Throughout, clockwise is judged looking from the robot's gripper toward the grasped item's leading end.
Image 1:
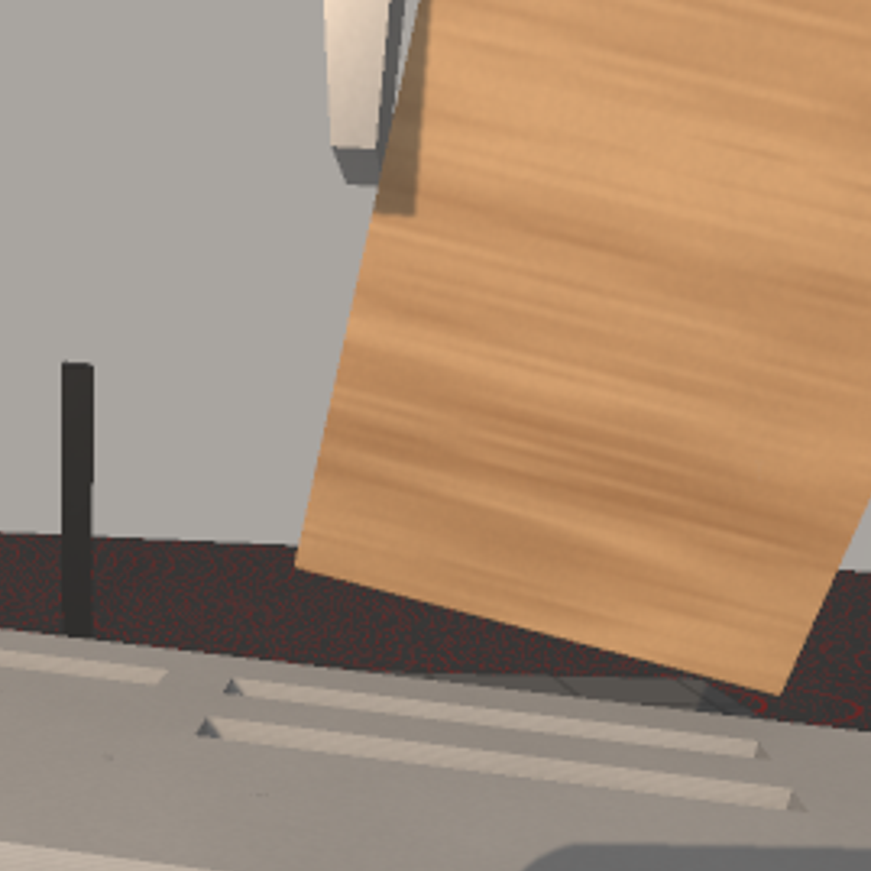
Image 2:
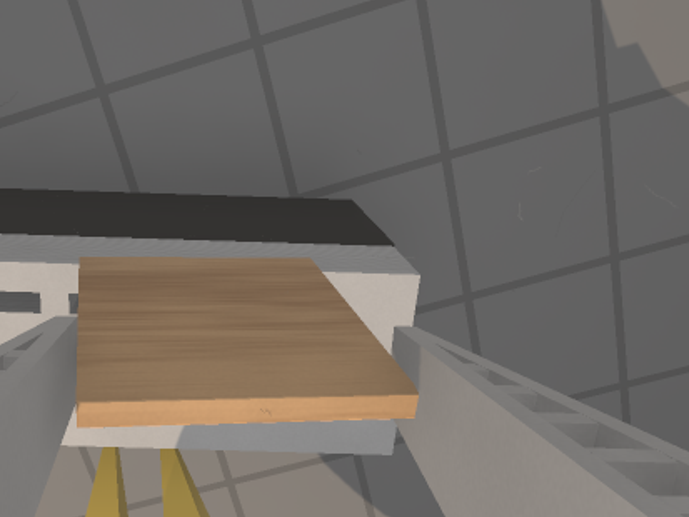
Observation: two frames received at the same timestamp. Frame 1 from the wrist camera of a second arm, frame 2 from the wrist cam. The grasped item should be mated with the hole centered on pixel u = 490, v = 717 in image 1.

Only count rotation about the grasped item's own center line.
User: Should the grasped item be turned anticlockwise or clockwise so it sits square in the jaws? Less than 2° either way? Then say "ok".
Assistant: ok

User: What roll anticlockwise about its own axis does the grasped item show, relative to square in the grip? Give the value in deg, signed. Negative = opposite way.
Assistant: -1
